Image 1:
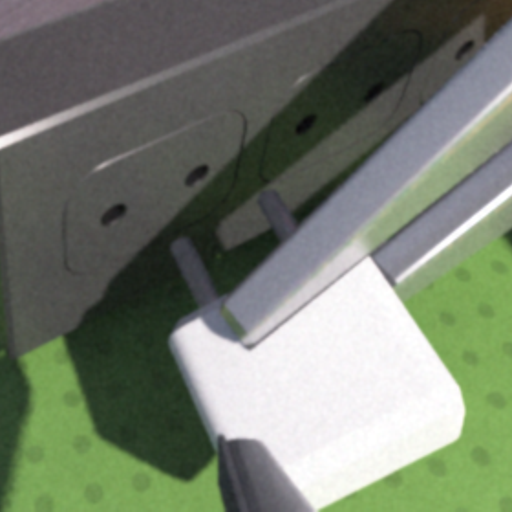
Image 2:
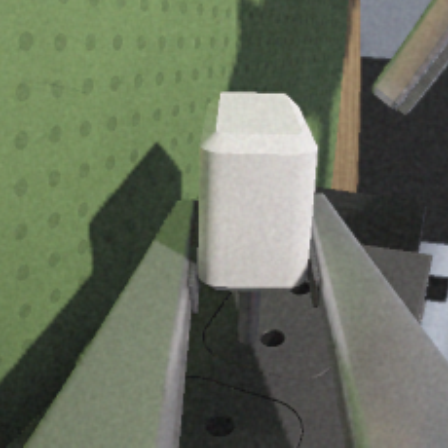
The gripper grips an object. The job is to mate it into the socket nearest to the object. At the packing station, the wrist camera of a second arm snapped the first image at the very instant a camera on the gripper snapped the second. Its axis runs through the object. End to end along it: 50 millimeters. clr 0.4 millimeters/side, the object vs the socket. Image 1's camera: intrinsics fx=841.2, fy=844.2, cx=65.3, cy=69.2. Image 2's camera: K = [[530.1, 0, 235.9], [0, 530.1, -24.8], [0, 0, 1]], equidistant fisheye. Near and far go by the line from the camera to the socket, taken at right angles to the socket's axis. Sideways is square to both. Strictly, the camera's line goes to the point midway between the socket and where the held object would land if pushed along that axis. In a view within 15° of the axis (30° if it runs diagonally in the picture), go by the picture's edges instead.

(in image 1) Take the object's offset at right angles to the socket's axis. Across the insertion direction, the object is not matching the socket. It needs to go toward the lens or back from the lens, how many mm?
Toward the lens, 10.0 mm.
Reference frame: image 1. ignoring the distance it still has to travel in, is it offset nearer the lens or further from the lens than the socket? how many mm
further from the lens, 10.0 mm
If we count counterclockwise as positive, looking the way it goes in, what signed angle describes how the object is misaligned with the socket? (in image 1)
25°
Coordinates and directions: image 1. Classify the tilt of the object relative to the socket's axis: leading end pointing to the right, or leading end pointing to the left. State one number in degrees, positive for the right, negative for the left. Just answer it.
10
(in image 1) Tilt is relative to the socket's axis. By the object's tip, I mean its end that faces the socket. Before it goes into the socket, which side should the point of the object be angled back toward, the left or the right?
It should be angled back toward the left.
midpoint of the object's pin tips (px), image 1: [222, 219]
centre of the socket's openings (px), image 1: [156, 195]
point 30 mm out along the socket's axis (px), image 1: [256, 319]
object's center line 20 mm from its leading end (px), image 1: [271, 307]
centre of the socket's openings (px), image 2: [287, 311]
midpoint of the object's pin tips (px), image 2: [246, 314]
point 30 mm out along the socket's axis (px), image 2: [287, 219]
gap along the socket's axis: 7.6 mm
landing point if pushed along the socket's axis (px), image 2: [247, 335]
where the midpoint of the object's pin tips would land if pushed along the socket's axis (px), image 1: [199, 191]
